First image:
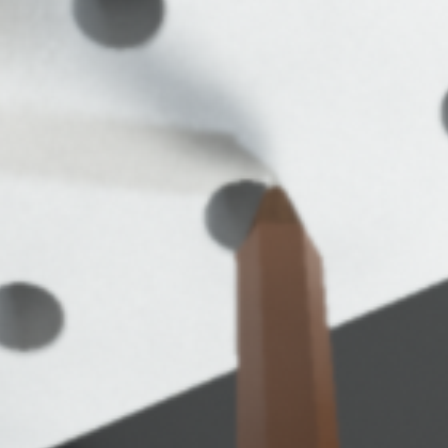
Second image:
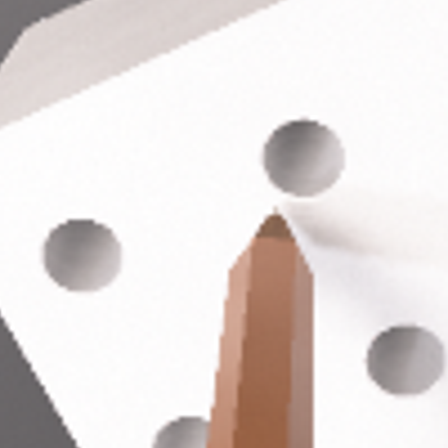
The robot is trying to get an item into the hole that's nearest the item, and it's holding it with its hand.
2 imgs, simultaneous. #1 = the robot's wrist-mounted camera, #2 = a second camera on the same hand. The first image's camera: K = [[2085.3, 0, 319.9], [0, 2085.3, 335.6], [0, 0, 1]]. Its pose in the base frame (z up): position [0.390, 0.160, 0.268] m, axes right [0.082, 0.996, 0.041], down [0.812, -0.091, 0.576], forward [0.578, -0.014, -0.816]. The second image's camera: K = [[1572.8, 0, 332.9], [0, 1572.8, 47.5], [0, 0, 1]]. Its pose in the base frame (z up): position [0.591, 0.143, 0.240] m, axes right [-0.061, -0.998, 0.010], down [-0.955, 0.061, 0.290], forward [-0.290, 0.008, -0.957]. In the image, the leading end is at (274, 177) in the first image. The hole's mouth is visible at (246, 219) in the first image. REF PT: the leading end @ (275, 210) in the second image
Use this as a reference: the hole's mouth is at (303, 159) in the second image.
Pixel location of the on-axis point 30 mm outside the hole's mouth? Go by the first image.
(250, 367)
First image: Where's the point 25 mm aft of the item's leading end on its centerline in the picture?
(280, 294)
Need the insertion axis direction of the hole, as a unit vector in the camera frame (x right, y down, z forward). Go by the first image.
[-0.04, -0.58, 0.82]
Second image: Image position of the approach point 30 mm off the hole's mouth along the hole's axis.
(301, 261)
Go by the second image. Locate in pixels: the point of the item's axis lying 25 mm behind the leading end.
(269, 303)
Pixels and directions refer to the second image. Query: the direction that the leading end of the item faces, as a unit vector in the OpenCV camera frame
[-0.01, -0.31, 0.95]
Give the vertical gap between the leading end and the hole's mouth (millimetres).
1.2
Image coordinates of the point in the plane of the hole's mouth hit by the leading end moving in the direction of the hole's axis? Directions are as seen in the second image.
(275, 206)
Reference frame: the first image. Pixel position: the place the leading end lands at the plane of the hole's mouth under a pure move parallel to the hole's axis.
(274, 172)
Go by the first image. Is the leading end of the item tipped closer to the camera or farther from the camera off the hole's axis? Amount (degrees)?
1° farther
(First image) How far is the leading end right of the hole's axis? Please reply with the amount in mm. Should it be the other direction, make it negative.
+3.5
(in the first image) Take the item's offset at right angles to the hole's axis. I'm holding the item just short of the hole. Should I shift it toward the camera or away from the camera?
I should shift it away from the camera.
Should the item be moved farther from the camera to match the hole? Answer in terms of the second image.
No
